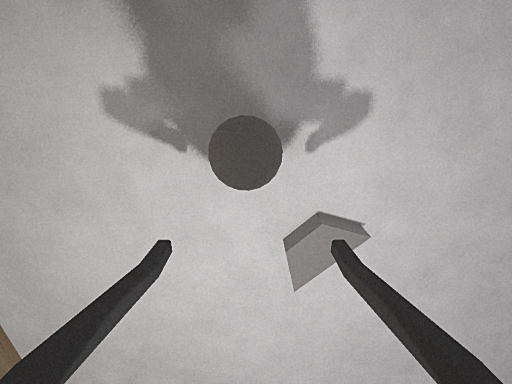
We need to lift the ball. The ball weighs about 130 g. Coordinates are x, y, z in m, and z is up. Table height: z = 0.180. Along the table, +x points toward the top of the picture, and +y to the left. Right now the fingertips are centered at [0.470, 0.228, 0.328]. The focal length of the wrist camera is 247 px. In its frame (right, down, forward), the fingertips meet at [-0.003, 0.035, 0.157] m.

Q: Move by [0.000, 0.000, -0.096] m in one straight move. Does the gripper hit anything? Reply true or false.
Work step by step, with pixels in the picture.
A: Path of the gripper's tip: [251, 246] to [252, 192]
Height above the table: 0.148 m to 0.052 m
Nothing is in the way.
Answer: false

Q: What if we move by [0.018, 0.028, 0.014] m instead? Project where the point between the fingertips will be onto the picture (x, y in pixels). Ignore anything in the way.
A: [201, 234]

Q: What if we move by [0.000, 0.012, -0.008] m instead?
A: [234, 240]
